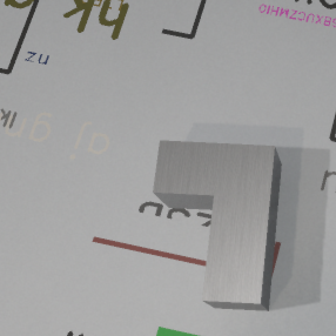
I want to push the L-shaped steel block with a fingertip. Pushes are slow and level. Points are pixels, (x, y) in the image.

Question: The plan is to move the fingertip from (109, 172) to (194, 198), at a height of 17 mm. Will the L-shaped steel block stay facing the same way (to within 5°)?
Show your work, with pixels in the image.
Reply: In the image, it goes mostly right.
The center of mass is at (230, 213). Projected to the push's height, it's at (227, 209).
The push's line passes through the center of mass.
Pushing right, through the center of mass, slides it with almost no turn.
Answer: Yes.
